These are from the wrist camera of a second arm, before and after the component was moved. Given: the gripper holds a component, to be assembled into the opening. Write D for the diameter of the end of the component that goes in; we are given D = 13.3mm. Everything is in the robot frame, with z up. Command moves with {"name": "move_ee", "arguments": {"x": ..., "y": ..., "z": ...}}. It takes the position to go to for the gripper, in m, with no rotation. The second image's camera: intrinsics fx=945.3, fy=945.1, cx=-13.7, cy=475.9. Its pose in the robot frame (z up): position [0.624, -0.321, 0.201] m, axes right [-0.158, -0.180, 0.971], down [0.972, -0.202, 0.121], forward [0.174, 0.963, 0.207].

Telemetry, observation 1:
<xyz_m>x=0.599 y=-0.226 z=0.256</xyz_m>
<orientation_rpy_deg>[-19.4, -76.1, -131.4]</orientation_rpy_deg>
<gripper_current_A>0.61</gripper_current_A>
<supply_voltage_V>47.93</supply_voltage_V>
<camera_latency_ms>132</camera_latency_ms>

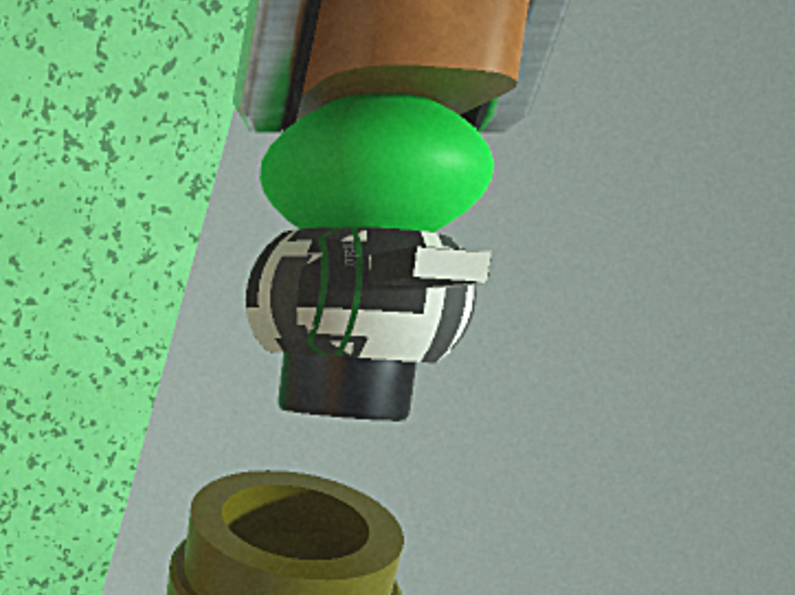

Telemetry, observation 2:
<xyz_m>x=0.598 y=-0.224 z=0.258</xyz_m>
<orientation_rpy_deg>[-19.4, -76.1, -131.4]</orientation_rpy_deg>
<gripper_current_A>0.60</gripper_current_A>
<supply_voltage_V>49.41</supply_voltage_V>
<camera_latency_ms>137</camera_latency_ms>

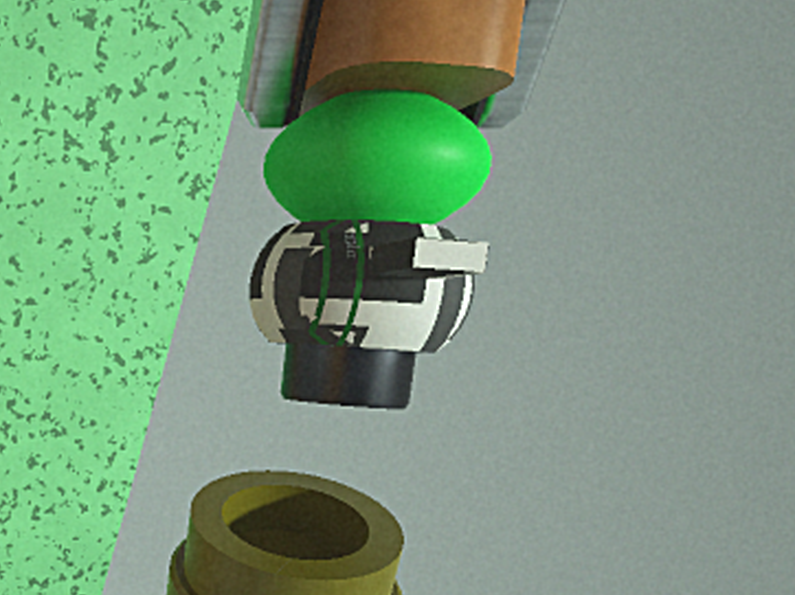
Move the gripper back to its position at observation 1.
{"name": "move_ee", "arguments": {"x": 0.599, "y": -0.226, "z": 0.256}}
